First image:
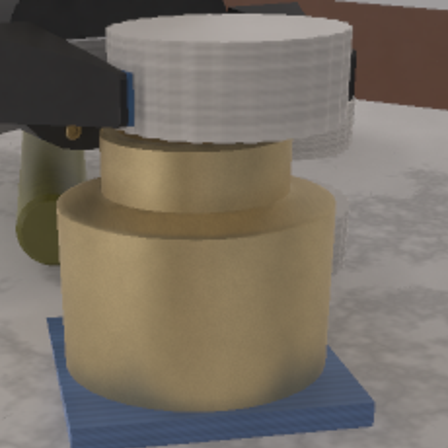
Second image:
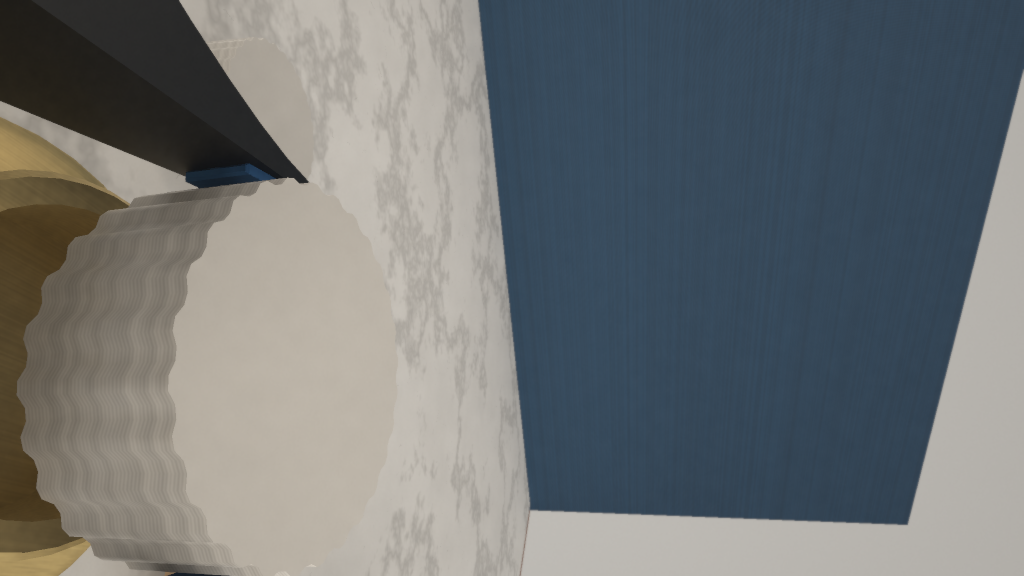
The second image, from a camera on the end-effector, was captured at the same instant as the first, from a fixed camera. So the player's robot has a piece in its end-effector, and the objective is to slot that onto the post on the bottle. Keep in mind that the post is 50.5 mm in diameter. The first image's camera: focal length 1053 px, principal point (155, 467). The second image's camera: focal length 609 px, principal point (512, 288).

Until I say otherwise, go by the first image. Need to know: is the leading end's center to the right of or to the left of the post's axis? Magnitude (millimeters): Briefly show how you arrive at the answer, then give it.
Leading end at (226, 118), post at (195, 127)
Gap along the axis ≈ 5.1 mm
Pushed straight on, it lands at (226, 139)
Its miss has a component of 30.9 px to the right
Scale that way ≈ 3.95 px/mm
Offset = 30.9 / 3.95 = 7.8 mm
=> right, 7.8 mm
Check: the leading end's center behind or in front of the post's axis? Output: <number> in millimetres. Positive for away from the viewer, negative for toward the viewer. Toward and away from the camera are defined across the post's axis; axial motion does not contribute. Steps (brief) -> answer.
The first image: leading end at (226, 118), post at (195, 127)
The second image: leading end at (201, 373), post at (74, 357)
Let g be the gap along the axis, d the offset away from the first image's camera, and s the offset to the right in the first image
s ≈ 7.8 mm
In the first image it looks 1.9 mm out along the axis: 0.98 g + 0.19 d = 1.9
In the second image it looks 16.7 mm out along the axis: 0.65 g - 0.61 d + 0.46 s = 16.7
Solving: g = 5.1 mm, d = -16.1 mm
=> -16.1
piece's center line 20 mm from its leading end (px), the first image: (228, 30)
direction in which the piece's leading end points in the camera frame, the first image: [0.02, 0.88, 0.48]
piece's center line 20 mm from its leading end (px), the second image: (312, 369)
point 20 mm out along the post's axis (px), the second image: (199, 352)
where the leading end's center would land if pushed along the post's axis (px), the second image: (175, 374)
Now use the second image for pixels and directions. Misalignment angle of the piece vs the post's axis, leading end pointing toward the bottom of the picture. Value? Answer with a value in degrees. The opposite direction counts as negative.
0
